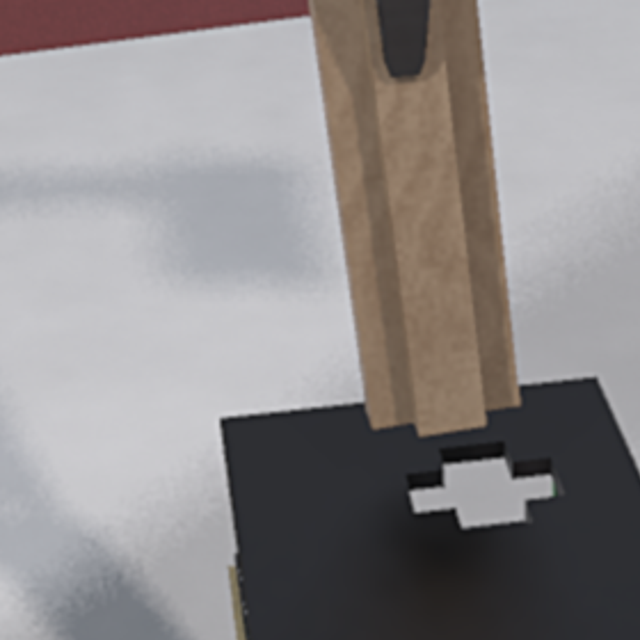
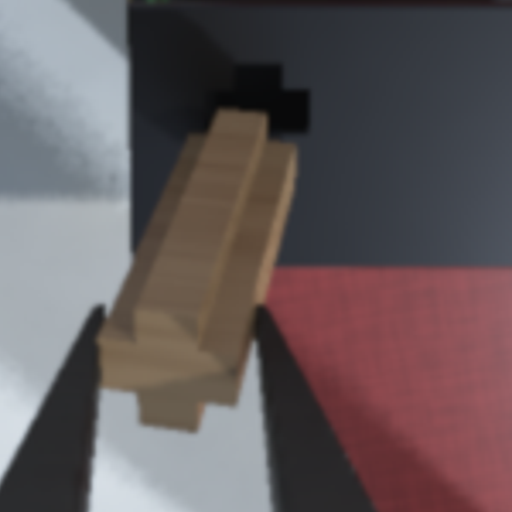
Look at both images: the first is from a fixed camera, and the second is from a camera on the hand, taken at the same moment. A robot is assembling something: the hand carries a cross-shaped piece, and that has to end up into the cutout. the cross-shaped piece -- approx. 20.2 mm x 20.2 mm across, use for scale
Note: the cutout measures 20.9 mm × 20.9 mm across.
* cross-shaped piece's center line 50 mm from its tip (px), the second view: (187, 314)
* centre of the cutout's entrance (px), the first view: (484, 484)
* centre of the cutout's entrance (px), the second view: (257, 112)
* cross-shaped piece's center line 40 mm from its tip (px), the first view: (406, 114)
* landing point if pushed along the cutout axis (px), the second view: (239, 135)
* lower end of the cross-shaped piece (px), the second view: (242, 159)
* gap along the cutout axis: 11.2 mm
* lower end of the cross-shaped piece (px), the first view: (441, 406)
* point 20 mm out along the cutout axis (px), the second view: (264, 155)
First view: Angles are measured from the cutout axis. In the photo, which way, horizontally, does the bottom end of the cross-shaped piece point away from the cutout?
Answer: Right
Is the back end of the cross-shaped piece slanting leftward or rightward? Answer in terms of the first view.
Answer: It slants leftward.
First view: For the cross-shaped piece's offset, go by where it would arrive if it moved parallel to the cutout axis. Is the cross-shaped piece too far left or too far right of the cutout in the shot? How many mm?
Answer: Left, 5.6 mm
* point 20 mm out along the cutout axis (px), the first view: (482, 359)
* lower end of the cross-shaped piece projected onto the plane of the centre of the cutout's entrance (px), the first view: (444, 474)
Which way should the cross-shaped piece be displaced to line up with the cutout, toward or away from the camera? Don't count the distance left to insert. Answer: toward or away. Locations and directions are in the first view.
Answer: toward
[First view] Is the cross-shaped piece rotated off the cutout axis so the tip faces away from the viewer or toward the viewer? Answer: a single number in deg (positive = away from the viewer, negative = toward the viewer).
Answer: -11.8
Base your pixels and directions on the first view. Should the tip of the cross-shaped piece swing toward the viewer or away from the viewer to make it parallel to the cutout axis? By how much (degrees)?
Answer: away, 11.8°
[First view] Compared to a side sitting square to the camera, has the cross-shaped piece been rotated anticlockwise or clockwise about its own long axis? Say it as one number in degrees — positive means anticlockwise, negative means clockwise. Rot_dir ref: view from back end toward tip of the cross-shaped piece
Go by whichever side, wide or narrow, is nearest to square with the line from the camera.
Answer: 6.2
